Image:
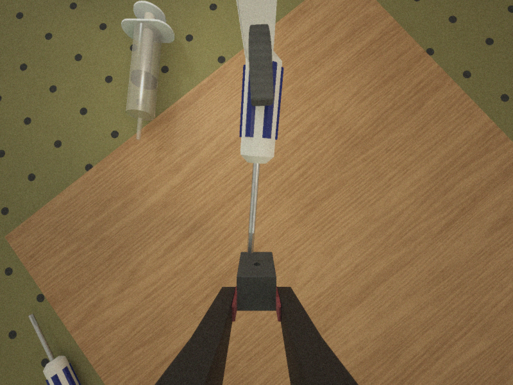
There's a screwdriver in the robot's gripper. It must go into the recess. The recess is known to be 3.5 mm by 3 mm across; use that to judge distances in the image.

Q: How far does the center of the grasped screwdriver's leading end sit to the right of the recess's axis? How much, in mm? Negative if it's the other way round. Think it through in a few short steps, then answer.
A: Tip at (250, 252), recess at (257, 264)
Gap along the axis ≈ 5.8 mm
Pushed straight in, it lands at (250, 264)
Its miss has a component of 6.9 px left
Scale that way ≈ 2.15 px/mm
Offset = 6.9 / 2.15 = 3.2 mm
Final answer: -3.2
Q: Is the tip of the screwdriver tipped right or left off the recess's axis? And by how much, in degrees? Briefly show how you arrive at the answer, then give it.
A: Tip at (250, 252)
50 mm back along its center line: (258, 141)
If it were straight, that would be at (249, 141)
The difference has a component of 8.6 px right
At about 2.37 px/mm, that's 8.6 / 2.37 = 3.6 mm
Its back end leans asin(3.6 / 50) = 4° that way, so its tip points left
Final answer: 4 deg left
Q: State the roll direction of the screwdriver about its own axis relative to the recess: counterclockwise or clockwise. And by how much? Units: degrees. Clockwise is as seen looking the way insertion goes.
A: Unclear from this view: somewhere between 35 deg clockwise and 35 deg counterclockwise. A closer look or another angle would help.
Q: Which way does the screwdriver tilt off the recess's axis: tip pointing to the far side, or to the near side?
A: Far side
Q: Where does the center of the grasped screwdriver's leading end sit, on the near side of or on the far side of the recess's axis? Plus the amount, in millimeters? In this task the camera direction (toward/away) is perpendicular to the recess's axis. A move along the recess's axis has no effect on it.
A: 0.3 mm to the far side
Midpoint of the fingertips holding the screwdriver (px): (261, 111)
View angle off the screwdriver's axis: 63 deg
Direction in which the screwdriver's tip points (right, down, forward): [-0.07, 0.98, 0.21]
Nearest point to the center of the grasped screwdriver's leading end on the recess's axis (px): (257, 252)
